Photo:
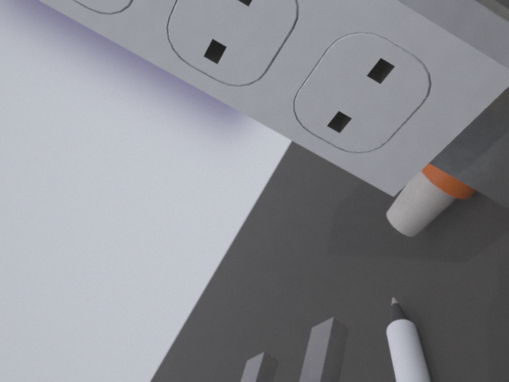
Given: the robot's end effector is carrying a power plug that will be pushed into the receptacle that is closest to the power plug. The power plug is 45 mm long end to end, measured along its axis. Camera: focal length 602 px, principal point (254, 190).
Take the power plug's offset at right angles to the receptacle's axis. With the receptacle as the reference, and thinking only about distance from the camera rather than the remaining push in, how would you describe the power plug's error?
Further from the camera than the target
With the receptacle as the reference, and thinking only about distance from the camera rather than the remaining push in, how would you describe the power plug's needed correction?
Closer to the camera
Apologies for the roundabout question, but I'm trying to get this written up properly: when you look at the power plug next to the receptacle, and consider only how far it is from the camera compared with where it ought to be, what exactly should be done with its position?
Move it closer to the camera
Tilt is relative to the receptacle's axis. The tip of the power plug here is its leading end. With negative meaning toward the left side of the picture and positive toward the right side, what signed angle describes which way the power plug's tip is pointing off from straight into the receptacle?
+1.9°
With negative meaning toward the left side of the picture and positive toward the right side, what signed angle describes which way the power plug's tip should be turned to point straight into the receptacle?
-1.9°
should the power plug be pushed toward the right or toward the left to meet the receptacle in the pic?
toward the right
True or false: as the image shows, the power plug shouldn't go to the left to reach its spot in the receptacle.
True
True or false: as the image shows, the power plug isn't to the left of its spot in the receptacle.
False
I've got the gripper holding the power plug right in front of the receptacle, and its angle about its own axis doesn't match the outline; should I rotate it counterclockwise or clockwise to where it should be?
Rotate it 10.5° counterclockwise.
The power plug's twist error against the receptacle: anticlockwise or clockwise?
The twist error is clockwise.
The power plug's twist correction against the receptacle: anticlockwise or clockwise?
The twist correction is anticlockwise.
